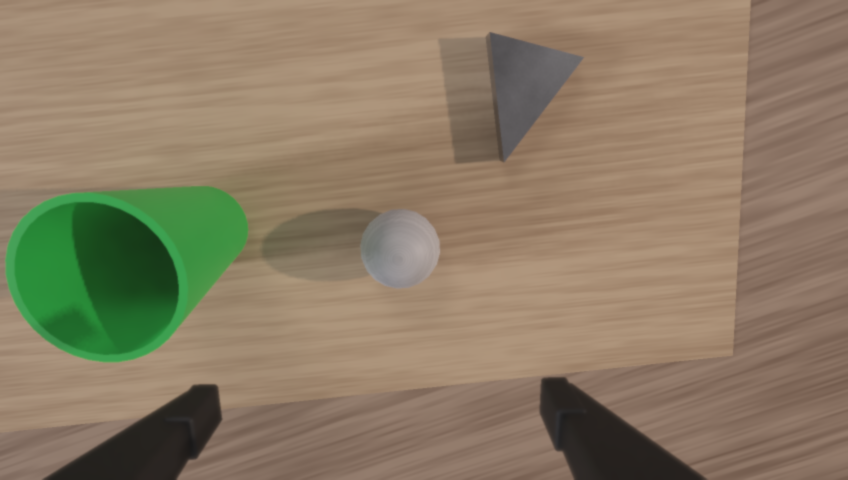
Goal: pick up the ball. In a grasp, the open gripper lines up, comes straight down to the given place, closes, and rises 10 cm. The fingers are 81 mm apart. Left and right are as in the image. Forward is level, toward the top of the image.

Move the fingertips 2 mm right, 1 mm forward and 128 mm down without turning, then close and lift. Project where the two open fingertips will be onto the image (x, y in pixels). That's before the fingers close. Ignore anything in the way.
(324, 259) and (481, 256)

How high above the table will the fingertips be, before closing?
51 mm

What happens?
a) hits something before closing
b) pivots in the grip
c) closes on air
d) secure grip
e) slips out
c
